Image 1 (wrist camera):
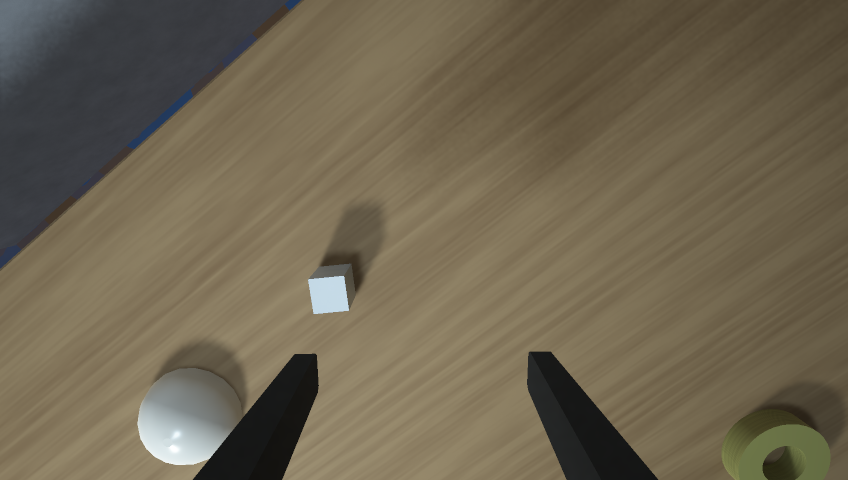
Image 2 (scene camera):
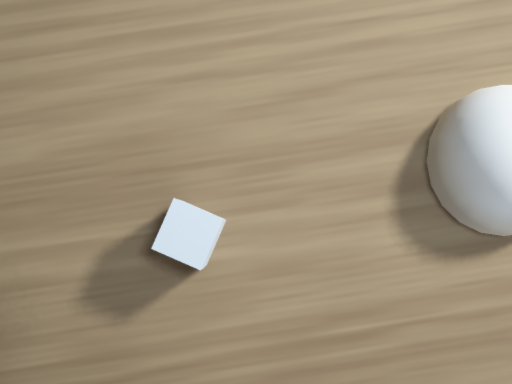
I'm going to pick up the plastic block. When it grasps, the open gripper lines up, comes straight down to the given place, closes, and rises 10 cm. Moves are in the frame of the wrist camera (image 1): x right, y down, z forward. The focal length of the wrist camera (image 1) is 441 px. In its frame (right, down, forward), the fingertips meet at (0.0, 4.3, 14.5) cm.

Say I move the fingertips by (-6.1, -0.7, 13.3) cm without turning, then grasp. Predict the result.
The fingers miss it, and close on air.

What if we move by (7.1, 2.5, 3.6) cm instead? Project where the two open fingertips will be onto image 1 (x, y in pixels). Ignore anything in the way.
(512, 405) and (679, 403)

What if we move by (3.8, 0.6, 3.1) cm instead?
(432, 361) and (605, 359)

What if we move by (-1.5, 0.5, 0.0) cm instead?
(271, 384) and (481, 382)

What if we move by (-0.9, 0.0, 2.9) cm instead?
(312, 348) and (486, 346)
